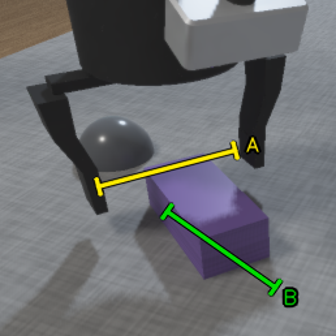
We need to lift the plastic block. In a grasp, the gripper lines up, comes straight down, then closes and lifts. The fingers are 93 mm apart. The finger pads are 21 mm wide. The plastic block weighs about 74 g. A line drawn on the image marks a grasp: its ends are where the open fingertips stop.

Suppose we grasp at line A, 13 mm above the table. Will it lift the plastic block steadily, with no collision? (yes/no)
no
